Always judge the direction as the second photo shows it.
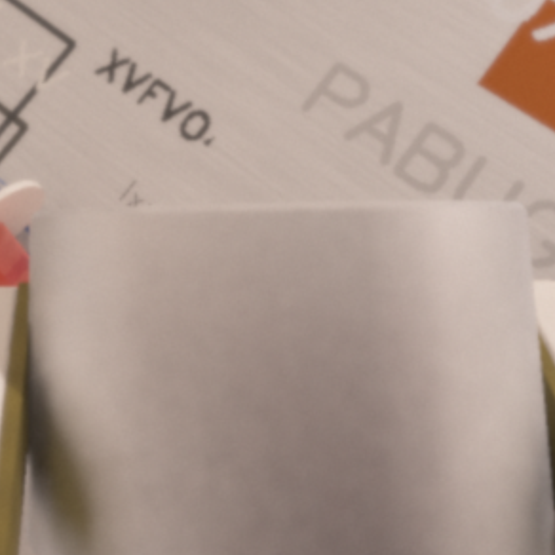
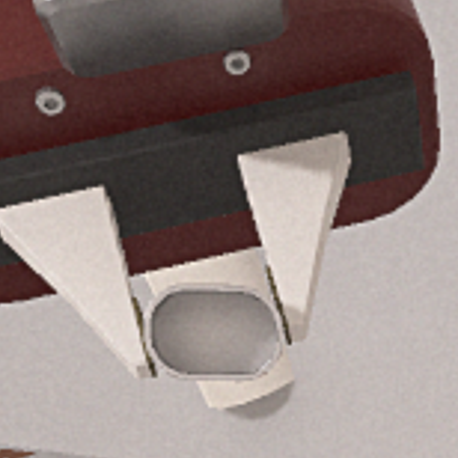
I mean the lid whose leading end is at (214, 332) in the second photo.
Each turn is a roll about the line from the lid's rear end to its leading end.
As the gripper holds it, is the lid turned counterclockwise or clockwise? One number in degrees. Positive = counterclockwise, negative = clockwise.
-14.7
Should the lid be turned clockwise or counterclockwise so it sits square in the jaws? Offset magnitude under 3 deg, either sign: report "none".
Counterclockwise
